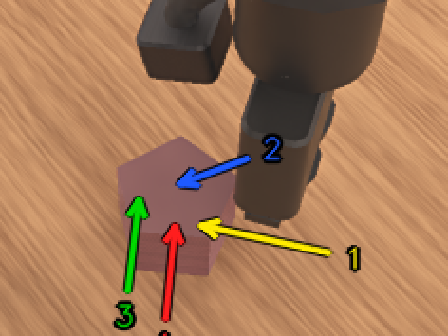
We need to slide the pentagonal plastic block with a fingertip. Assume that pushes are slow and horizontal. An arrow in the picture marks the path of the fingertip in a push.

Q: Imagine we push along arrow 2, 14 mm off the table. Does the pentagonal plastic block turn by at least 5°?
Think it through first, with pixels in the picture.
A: The push goes from (247, 158) to (180, 183).
In the picture, it goes mostly left.
The center of mass is at (175, 209).
The push's line passes above the center of mass.
Pushing left, above the center of mass, turns it counterclockwise.
Answer: Yes.
